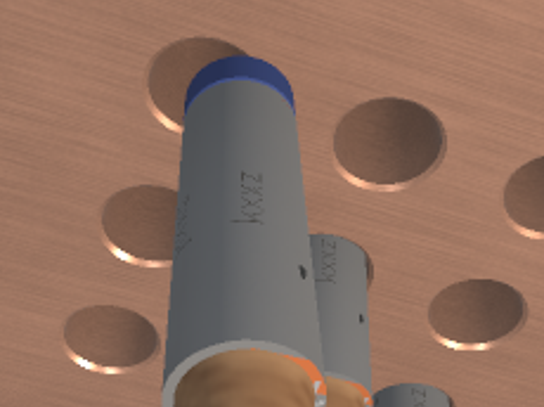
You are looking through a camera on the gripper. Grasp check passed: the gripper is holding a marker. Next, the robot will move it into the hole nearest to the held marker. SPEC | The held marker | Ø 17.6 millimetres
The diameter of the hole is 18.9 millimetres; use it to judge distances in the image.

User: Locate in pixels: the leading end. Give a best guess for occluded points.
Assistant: x=239, y=100

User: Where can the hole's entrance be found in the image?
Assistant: x=204, y=90

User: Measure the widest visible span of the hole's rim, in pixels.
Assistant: 114

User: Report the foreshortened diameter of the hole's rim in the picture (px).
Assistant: 92

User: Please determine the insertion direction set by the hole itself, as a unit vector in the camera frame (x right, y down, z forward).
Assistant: [0.00, -0.58, 0.82]

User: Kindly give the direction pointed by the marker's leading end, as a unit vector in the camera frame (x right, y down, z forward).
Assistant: [-0.08, -0.50, 0.86]

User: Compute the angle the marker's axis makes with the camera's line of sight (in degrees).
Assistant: 30

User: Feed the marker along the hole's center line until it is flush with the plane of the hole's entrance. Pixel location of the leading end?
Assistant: x=241, y=90

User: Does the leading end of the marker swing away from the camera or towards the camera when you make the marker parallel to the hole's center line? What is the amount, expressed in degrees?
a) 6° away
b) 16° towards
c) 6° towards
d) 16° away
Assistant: c

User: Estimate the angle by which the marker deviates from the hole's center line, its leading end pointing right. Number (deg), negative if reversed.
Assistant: -4

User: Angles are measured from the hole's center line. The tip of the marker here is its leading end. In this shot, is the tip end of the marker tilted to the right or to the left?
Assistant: It's tilted to the left.
